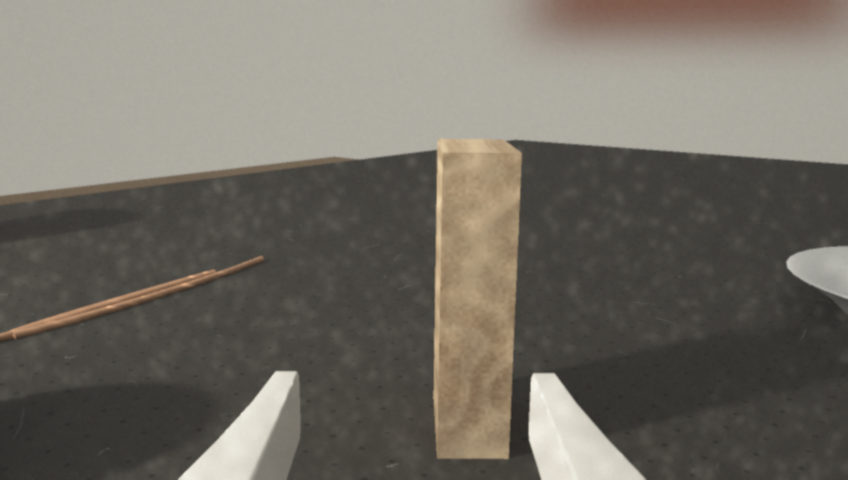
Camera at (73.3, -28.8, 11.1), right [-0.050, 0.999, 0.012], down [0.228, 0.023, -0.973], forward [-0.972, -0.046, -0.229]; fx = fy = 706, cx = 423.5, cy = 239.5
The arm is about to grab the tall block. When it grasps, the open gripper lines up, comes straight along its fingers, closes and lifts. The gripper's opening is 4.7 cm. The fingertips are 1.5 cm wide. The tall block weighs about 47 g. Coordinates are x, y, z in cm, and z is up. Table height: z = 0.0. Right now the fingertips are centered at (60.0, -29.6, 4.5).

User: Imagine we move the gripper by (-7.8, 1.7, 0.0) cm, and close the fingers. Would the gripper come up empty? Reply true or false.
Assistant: false

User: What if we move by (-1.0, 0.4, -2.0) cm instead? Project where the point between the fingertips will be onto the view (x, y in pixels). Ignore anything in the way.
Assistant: (434, 464)

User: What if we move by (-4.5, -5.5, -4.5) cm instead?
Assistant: (231, 471)

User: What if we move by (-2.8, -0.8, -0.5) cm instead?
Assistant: (389, 370)
